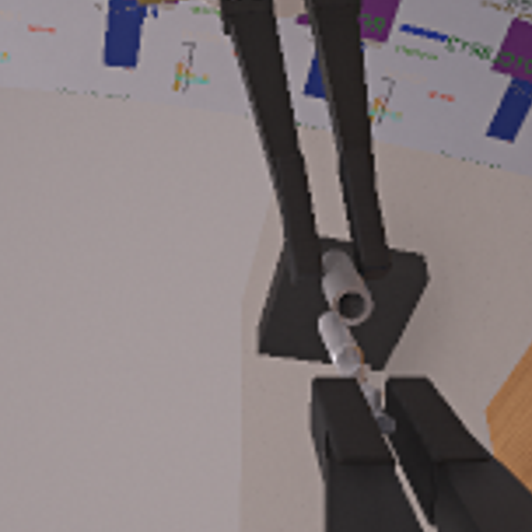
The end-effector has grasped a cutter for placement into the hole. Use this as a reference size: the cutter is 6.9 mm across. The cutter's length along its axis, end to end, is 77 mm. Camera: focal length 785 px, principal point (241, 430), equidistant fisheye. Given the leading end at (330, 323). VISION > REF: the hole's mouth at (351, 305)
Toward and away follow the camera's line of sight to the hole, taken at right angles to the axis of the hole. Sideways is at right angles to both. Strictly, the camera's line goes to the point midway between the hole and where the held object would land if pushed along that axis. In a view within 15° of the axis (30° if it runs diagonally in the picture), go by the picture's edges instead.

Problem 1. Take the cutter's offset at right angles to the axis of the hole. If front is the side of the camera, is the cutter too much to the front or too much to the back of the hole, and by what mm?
Too much to the back, 1.8 mm.
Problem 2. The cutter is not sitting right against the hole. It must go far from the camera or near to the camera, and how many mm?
Near to the camera, by 1.8 mm.
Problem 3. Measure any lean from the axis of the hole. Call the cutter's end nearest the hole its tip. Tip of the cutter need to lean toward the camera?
Yes
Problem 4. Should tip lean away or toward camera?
toward
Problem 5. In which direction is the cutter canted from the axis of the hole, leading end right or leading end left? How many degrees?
left, 2 deg
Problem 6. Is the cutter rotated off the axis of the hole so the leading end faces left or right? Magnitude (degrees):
left, 2 deg
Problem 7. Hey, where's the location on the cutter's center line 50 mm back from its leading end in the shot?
(358, 378)
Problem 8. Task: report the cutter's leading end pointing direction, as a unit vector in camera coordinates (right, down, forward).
[-0.01, -0.36, 0.93]
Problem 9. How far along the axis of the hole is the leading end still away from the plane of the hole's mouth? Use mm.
Hard to tell from this far: about 0 to 12 mm. A closer look would help.
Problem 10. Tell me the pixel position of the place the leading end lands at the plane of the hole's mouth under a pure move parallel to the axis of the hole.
(329, 321)
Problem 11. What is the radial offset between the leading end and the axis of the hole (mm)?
7.5 mm
